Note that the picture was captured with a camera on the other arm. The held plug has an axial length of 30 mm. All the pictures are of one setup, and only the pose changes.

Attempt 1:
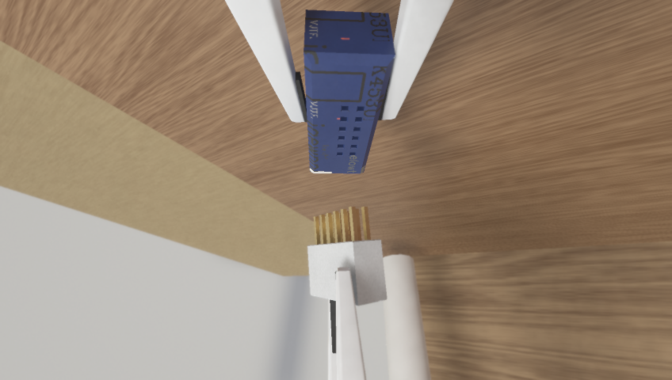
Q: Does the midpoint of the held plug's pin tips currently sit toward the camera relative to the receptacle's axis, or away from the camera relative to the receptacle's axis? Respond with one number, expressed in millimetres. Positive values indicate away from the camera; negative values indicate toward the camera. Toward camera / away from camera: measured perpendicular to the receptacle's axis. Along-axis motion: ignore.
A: 14.9
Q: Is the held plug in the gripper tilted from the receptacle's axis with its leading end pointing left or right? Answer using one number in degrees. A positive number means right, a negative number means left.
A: -2.9

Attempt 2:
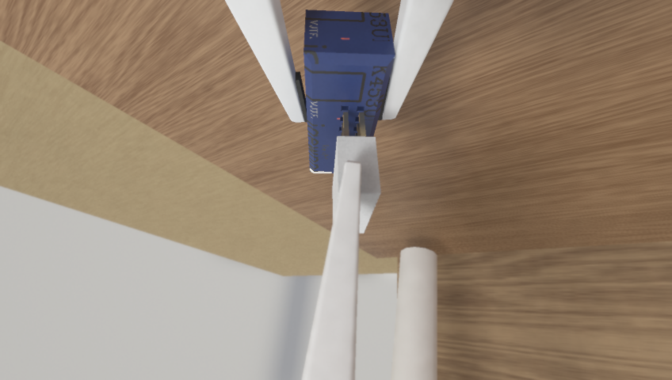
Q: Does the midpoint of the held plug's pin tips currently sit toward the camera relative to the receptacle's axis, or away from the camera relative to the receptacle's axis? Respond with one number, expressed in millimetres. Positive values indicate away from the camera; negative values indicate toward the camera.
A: 0.0
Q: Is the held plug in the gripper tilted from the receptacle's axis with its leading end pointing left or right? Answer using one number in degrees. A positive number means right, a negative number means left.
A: 0.0

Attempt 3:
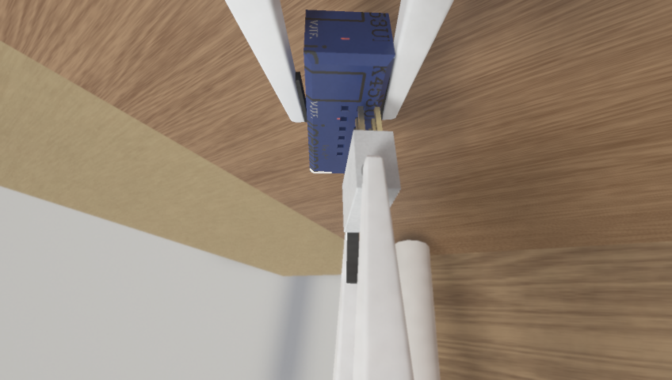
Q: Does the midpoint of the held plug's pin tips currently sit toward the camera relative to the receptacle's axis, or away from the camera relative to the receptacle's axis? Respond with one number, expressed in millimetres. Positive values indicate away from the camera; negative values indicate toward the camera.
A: -2.7
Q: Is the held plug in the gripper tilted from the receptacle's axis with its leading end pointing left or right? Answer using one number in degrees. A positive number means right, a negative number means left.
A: -0.1

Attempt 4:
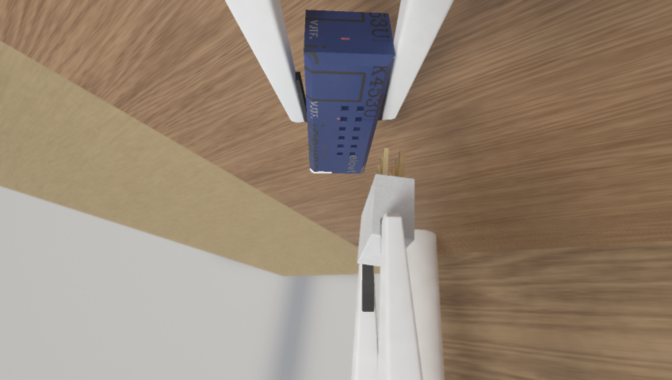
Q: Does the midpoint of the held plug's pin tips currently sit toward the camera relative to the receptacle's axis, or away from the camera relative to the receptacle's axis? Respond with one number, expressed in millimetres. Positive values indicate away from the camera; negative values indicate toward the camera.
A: 6.7
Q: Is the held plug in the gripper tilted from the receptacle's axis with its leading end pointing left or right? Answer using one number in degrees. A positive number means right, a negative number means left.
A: 7.9

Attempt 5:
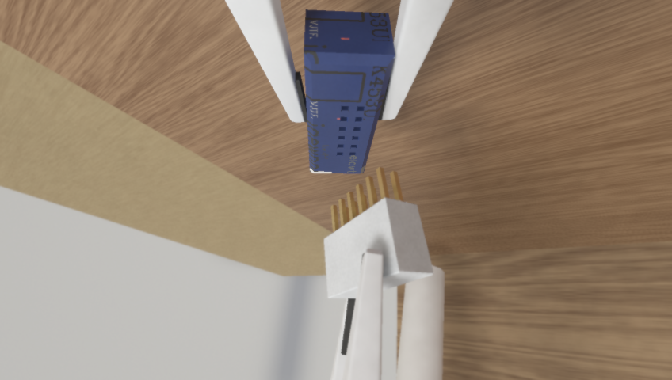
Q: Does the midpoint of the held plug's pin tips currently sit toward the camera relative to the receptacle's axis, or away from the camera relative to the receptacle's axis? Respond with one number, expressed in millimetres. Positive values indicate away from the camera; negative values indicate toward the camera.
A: -0.8
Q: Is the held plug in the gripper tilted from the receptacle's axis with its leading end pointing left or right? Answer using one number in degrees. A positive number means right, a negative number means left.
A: -4.0

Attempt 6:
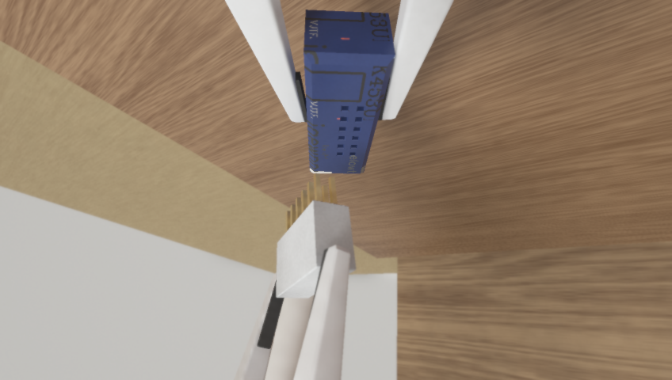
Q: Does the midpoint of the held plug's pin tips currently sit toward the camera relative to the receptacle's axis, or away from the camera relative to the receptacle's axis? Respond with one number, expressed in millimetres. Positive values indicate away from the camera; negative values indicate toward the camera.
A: 5.9
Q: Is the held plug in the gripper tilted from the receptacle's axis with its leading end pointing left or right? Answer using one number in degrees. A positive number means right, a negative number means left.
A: -3.8

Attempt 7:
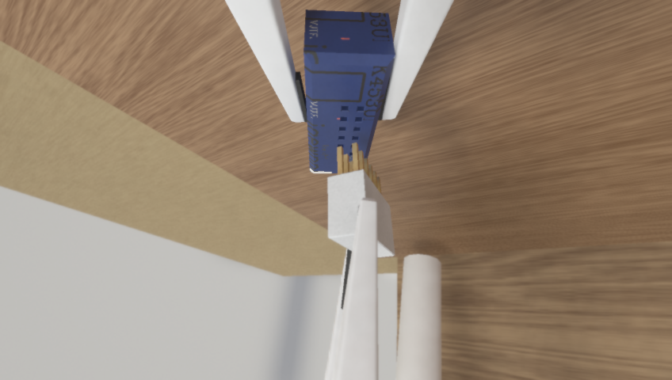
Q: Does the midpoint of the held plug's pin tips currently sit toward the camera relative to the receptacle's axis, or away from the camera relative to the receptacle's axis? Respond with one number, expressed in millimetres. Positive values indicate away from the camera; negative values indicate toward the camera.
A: 3.9
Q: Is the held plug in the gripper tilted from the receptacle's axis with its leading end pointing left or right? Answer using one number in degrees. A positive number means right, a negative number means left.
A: 0.2
